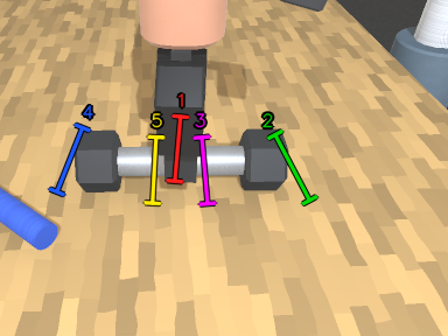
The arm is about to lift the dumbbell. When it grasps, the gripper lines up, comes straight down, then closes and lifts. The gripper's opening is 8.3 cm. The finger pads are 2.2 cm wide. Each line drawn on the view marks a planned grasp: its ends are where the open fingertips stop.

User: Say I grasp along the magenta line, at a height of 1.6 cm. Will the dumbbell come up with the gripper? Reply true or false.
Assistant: true
